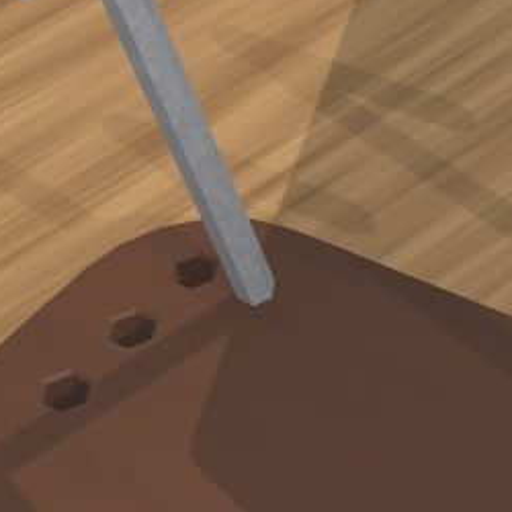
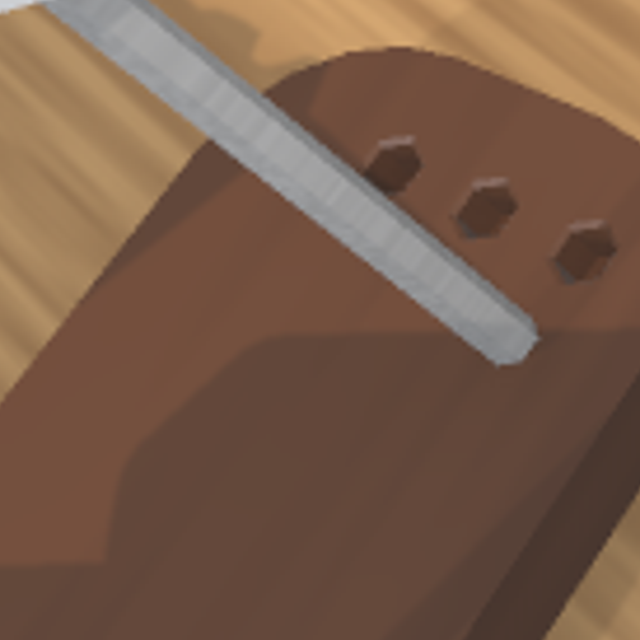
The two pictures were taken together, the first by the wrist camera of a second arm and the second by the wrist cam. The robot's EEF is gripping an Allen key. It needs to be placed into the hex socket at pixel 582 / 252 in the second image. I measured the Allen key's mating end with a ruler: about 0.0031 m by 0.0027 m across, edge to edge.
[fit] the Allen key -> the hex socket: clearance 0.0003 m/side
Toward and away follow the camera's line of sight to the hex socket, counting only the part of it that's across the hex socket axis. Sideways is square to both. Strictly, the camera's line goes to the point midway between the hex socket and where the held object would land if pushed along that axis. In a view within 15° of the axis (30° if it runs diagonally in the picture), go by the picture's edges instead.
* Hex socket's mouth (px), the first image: [193, 269]
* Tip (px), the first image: [257, 291]
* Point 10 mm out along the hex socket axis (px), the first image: [172, 170]
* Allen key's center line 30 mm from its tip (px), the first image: [135, 15]
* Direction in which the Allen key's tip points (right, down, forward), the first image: [0.22, 0.64, 0.74]
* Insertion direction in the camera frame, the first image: [0.10, 0.77, 0.63]
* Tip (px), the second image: [517, 343]
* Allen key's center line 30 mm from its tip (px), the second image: [125, 25]
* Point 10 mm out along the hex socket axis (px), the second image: [500, 166]
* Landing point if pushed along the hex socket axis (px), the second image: [520, 346]
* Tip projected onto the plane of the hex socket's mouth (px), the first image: [257, 294]
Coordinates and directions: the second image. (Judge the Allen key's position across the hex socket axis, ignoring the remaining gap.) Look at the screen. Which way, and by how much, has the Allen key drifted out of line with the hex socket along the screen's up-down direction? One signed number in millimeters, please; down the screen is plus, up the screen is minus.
+6.0 mm
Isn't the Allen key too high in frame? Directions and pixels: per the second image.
No
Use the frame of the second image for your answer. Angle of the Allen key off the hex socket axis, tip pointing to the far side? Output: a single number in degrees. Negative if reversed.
-12
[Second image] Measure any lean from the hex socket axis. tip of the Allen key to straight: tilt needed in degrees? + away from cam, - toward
+12°
